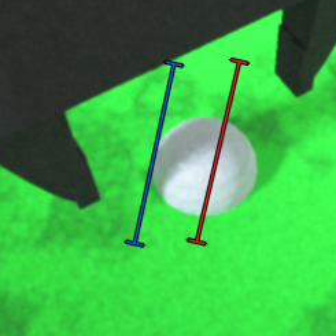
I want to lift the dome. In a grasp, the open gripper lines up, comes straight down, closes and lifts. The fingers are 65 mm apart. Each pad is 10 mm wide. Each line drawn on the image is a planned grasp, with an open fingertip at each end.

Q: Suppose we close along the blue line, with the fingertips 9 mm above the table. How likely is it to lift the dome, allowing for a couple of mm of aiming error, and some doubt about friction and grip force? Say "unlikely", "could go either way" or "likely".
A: unlikely
